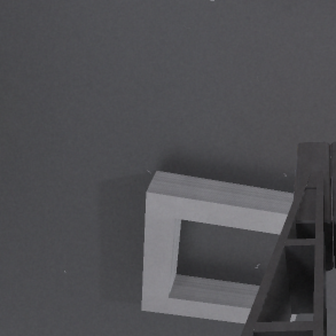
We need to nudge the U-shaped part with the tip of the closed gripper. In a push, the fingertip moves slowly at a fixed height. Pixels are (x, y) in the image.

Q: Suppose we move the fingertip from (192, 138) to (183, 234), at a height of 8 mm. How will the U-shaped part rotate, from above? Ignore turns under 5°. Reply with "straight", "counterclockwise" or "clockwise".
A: counterclockwise
